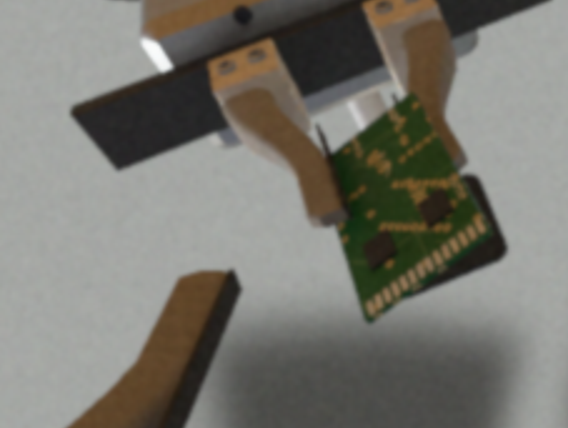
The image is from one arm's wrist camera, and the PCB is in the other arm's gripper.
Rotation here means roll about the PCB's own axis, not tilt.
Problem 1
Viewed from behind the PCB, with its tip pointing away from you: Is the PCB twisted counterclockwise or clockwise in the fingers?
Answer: clockwise
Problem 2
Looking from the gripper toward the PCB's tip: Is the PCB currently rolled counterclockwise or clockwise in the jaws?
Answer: clockwise
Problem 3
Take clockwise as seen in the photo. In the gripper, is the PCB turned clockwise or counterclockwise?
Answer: counterclockwise
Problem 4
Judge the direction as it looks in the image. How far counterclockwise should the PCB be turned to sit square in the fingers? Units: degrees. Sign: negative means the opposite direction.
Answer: -18
